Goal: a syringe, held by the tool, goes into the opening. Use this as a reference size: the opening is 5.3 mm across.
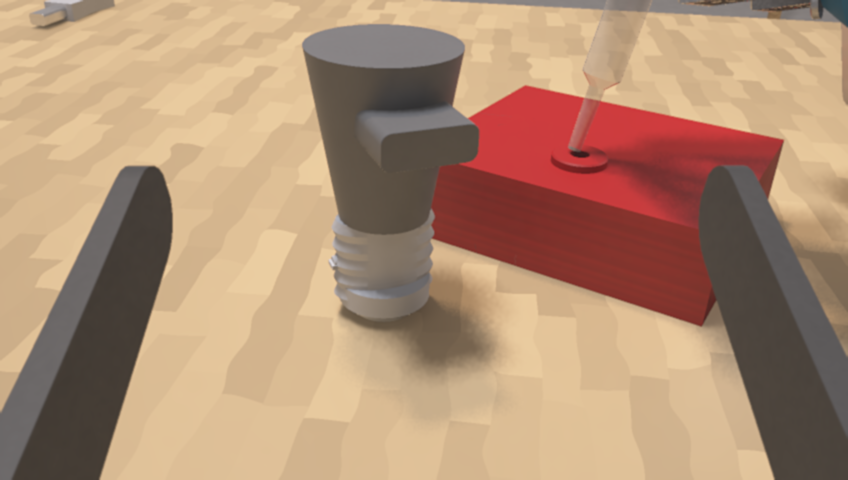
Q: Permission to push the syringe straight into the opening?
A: Not yet. Tilt the syringe's top 13° to the left and 8° toward the viewer, pivoting on its tip. Move the syringe 2 mm to the right and 1 mm toward the viewer. Then guide it straight in.
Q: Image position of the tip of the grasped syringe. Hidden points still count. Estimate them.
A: (574, 149)
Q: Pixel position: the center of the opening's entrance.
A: (579, 154)
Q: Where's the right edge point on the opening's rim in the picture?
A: (589, 155)
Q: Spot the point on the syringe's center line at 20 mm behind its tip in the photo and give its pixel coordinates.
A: (600, 77)
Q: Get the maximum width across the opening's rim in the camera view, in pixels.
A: 20
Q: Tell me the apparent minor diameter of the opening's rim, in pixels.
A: 7
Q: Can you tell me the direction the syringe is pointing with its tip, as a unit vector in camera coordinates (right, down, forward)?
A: [-0.27, 0.87, 0.40]
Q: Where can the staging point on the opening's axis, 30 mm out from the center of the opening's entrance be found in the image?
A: (594, 42)
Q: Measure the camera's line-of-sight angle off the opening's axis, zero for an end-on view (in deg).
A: 68
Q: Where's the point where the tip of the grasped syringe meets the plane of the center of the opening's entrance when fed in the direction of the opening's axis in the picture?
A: (573, 152)
